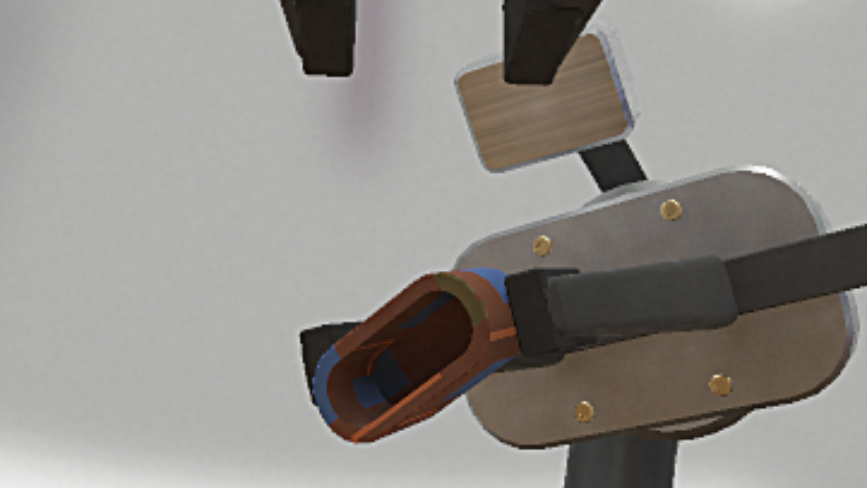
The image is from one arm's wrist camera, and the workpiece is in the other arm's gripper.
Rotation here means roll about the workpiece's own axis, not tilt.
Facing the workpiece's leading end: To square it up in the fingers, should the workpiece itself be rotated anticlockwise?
no
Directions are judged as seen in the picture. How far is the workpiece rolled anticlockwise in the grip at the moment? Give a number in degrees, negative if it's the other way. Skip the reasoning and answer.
21
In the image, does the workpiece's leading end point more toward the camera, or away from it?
toward
